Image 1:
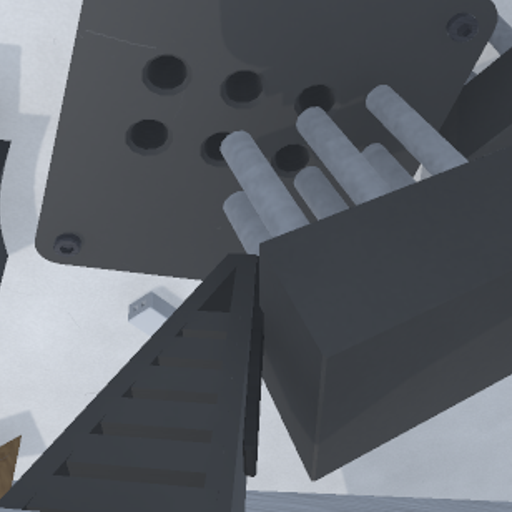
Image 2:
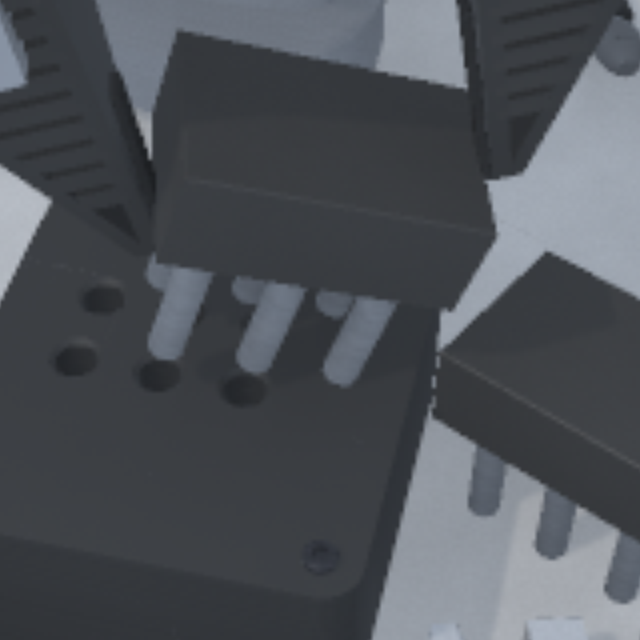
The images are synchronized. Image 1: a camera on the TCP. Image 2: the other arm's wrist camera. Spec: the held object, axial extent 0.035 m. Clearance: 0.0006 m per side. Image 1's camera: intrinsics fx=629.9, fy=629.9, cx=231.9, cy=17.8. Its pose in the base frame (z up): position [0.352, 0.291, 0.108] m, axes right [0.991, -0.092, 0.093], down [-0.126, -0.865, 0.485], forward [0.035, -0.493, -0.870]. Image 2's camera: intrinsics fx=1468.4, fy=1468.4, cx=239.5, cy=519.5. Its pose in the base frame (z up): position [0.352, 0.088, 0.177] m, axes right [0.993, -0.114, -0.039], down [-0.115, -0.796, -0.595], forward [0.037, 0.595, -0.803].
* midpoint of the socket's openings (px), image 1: (233, 120)
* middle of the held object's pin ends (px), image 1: (308, 149)
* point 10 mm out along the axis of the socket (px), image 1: (239, 164)
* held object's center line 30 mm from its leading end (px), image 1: (437, 317)
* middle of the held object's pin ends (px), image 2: (251, 324)
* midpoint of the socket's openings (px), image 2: (172, 340)
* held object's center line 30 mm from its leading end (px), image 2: (323, 159)
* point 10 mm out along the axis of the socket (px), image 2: (166, 287)
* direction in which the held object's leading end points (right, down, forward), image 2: [-0.28, 0.55, 0.79]
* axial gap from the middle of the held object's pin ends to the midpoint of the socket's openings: 5.0 mm
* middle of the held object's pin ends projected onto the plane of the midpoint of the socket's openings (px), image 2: (252, 350)
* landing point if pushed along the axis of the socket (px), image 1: (302, 128)
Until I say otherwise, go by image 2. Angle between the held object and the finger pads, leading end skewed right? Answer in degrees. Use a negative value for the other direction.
-29
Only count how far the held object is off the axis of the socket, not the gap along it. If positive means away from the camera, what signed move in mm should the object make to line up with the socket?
+3.0 mm
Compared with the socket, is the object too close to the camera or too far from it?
Too close
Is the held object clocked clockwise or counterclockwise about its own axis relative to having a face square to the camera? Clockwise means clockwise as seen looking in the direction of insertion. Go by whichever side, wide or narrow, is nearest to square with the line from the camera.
counterclockwise
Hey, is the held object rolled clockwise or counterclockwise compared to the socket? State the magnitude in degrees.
counterclockwise, 18°
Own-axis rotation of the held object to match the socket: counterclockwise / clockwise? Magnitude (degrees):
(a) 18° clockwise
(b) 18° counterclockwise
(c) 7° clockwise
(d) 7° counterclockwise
a
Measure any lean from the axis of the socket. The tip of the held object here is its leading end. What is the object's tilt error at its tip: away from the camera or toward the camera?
The tip is off by 3° away from the camera.
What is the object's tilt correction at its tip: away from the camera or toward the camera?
The tip needs 3° toward the camera.
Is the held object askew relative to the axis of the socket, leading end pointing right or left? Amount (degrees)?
left, 18°
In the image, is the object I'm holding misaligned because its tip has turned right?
No
